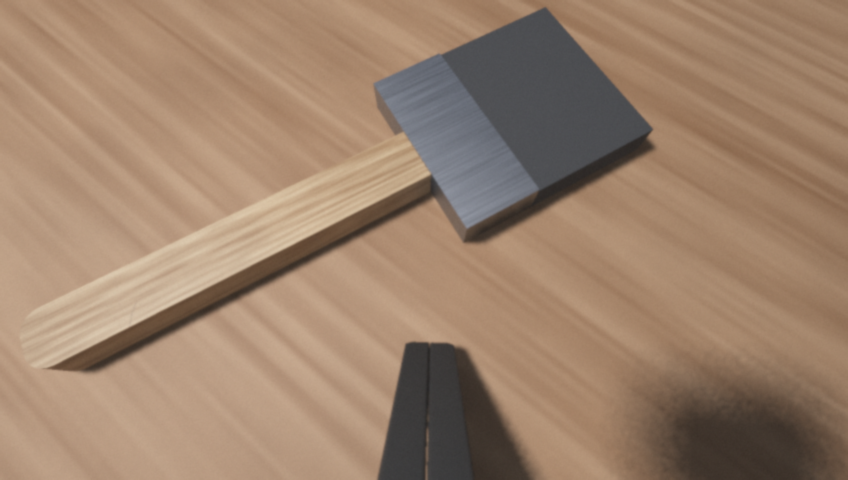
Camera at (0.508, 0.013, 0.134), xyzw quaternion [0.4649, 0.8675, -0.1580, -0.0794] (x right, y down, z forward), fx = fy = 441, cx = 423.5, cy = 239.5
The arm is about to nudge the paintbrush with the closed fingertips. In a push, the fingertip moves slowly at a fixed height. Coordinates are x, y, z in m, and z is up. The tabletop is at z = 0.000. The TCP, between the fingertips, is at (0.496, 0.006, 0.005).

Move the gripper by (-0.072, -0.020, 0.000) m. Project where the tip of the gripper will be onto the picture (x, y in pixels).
(497, 136)

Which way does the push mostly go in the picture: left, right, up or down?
up

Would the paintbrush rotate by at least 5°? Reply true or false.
true
